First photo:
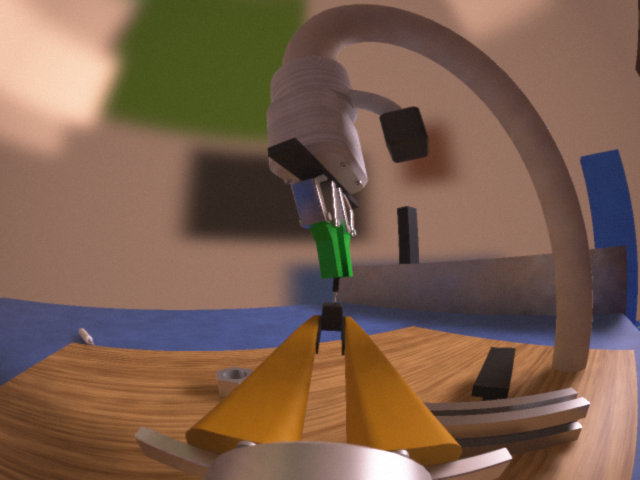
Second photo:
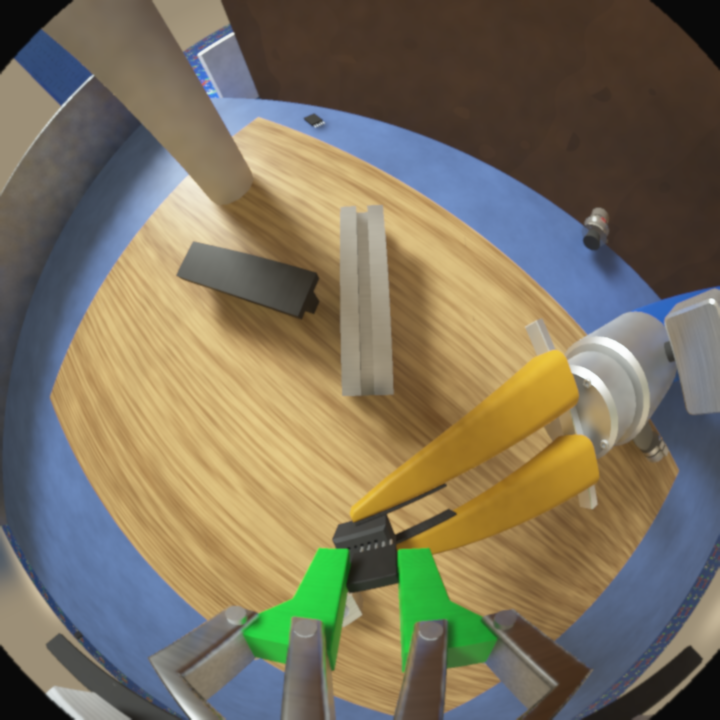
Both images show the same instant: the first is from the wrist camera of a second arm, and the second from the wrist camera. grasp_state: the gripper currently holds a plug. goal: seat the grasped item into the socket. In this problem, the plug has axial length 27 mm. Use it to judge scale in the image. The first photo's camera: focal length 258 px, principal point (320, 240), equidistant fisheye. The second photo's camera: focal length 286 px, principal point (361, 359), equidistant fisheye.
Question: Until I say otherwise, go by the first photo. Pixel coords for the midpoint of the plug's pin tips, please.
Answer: (334, 301)

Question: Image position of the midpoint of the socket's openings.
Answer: (334, 304)

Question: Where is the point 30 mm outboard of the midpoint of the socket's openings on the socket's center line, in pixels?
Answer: (337, 258)

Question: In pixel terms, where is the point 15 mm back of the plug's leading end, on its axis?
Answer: (336, 278)

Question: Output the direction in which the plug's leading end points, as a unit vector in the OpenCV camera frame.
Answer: [-0.10, 0.99, -0.12]

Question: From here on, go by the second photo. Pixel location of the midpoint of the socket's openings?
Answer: (362, 545)

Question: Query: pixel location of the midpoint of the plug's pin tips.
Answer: (376, 544)

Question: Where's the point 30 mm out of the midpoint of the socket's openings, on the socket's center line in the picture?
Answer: (353, 593)

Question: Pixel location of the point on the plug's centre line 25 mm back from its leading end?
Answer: (372, 581)

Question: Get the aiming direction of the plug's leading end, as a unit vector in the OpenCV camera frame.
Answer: [0.09, 0.20, 0.97]

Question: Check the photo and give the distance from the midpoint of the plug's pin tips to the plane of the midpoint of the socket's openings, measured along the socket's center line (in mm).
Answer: 2.2 mm

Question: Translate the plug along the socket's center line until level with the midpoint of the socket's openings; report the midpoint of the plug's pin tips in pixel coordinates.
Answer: (376, 541)

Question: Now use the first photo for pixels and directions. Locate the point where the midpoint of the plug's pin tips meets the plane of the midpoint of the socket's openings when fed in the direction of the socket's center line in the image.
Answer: (334, 305)

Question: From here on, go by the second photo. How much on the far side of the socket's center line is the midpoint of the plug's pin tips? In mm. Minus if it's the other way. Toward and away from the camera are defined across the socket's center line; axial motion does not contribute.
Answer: -2.1

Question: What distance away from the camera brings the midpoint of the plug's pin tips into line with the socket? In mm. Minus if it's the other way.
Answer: 2.1

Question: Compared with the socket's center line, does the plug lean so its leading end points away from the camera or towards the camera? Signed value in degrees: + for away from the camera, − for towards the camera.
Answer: 2

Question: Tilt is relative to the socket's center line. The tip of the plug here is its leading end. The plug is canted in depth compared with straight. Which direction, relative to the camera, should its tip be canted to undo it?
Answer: Toward the camera

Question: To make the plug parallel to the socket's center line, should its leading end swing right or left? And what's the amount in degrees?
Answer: left, 1 degree

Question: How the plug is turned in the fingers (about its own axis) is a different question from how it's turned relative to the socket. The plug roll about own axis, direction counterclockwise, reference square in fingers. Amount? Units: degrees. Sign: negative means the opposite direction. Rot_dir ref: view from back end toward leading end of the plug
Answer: 17

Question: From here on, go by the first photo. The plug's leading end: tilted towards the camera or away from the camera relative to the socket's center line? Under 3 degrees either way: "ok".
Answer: ok

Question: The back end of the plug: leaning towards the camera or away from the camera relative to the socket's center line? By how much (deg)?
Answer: 0 degrees
